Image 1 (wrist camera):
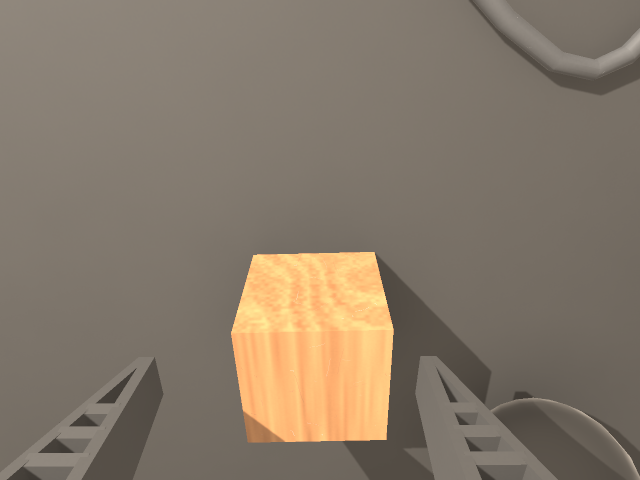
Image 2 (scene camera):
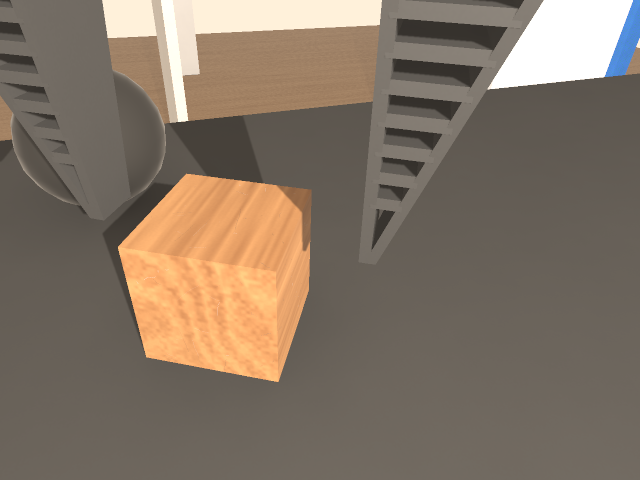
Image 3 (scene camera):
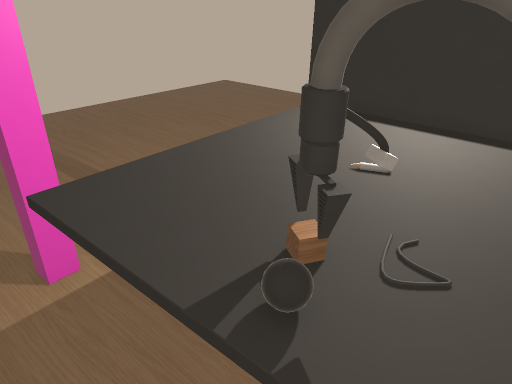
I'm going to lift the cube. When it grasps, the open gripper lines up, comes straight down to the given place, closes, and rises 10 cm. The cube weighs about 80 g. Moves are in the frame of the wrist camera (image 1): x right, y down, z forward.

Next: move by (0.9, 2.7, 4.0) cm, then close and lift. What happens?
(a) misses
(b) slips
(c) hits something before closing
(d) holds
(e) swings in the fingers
d

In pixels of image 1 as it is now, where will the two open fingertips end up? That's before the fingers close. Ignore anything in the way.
(218, 409) and (418, 408)

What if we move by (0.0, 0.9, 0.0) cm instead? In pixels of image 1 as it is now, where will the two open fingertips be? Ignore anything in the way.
(159, 404) and (417, 403)

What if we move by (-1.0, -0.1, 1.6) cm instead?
(147, 357) and (379, 357)
